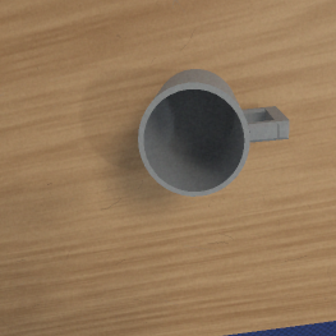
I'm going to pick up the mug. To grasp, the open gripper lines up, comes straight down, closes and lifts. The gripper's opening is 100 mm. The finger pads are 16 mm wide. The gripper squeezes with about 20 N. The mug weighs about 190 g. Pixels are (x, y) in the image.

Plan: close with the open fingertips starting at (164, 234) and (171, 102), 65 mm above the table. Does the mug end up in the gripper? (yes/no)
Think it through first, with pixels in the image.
Way in: a finger hits the mug at (156, 106).
Answer: no
